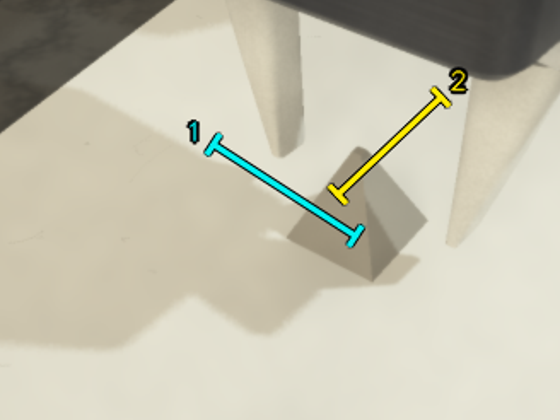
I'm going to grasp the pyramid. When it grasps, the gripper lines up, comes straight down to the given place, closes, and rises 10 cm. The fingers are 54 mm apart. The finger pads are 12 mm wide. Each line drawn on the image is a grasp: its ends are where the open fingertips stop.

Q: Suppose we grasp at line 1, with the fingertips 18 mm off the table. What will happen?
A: The fingers miss it, and close on air.
